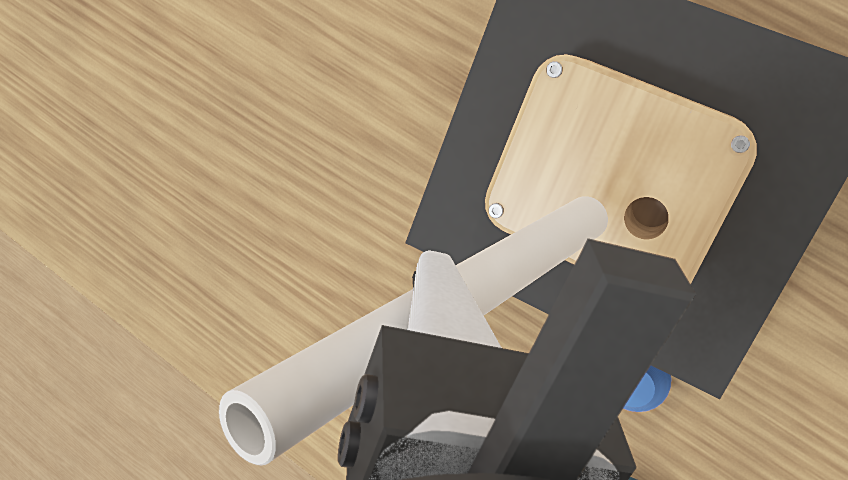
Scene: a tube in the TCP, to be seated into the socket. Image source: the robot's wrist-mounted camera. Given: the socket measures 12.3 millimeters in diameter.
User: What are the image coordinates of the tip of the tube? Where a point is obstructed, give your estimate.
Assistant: (587,217)
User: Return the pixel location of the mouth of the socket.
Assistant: (646,218)
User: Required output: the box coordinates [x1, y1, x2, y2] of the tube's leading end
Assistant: [566, 196, 607, 238]
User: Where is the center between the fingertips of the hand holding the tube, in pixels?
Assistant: (417,303)
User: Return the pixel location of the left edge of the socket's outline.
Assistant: (624,217)
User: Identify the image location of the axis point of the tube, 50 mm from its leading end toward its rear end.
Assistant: (488,278)
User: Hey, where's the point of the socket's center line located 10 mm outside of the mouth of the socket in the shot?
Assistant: (643,223)
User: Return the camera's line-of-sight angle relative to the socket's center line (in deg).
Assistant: 10°
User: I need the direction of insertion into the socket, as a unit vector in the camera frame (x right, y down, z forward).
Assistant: [0.36, -0.18, 0.91]
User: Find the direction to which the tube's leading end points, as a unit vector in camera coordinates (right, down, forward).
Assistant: [0.58, -0.28, 0.76]
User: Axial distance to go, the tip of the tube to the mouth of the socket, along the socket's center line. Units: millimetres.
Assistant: Can't tell exactly when looking along the axis: roughly 16 to 38 mm. A look from the side would settle it.
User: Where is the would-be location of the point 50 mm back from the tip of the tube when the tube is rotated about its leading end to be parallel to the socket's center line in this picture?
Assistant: (546,256)
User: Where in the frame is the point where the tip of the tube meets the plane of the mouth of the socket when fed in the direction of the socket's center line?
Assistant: (600,205)
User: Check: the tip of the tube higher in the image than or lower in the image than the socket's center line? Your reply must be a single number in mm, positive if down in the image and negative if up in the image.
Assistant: -3.0
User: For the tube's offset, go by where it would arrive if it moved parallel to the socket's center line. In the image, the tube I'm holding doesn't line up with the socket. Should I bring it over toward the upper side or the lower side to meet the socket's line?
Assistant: lower
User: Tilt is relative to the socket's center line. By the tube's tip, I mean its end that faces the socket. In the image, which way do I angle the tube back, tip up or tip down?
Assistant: Tip down
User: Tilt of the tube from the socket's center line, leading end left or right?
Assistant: right
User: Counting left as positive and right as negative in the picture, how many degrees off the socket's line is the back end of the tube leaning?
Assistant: 14°
